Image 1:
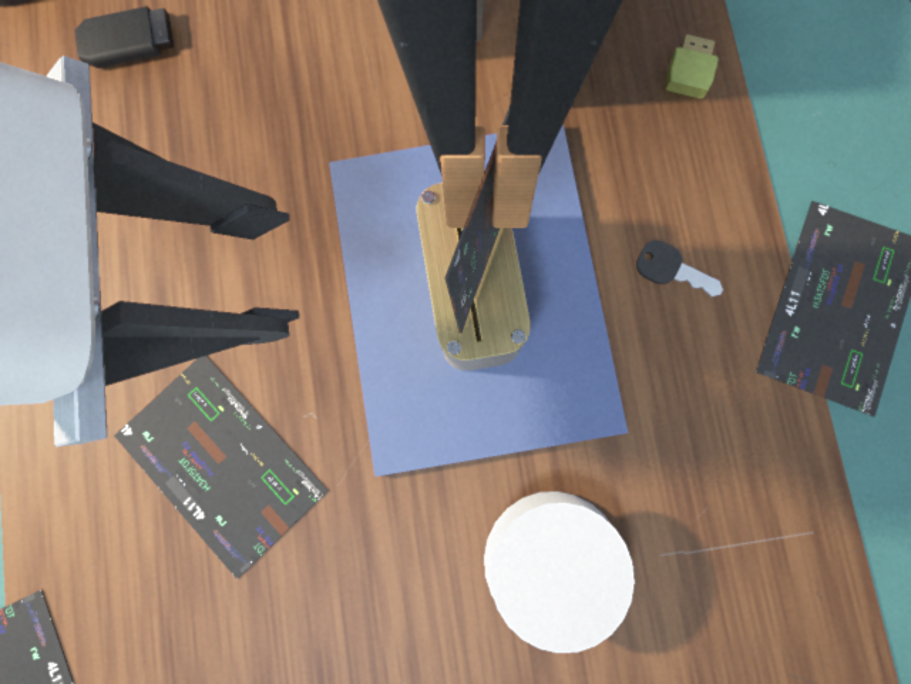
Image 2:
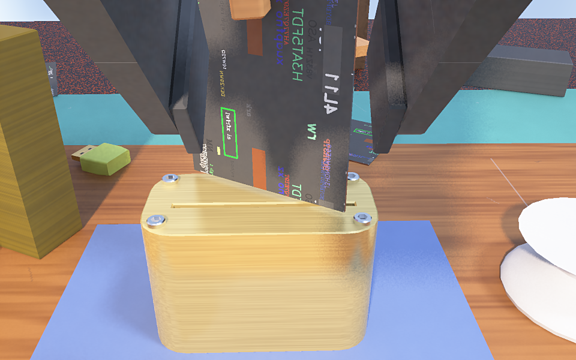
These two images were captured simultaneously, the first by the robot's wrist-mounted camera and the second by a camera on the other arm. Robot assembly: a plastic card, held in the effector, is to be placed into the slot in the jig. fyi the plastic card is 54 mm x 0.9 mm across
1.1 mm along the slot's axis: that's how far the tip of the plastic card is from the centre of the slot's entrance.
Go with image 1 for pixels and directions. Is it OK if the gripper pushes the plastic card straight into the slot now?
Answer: No. Turn the plastic card 30 deg counterclockwise, as seen from its rear end. Move the plastic card 6.9 mm left and 1.0 mm toward the bottom of the picture. Then push it straight in.

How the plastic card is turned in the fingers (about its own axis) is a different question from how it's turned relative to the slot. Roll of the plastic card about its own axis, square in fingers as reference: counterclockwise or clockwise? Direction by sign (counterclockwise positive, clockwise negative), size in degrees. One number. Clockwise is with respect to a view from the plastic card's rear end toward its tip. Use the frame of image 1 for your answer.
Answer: -20
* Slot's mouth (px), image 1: [466, 270]
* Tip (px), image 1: [484, 266]
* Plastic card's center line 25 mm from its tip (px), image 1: [485, 247]
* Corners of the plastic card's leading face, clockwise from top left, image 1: [506, 204], [508, 205], [462, 330], [460, 329]
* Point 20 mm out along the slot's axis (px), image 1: [466, 255]
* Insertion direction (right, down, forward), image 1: [0.03, 0.15, 0.99]
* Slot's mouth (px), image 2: [264, 204]
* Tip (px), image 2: [265, 189]
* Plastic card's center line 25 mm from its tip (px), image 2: [262, 115]
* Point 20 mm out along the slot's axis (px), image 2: [263, 144]
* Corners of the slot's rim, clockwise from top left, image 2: [175, 203], [352, 201], [353, 205], [174, 207]
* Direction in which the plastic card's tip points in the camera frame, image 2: [0.00, 0.86, 0.51]
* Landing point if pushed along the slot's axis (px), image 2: [265, 192]
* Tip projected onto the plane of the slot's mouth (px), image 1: [484, 267]
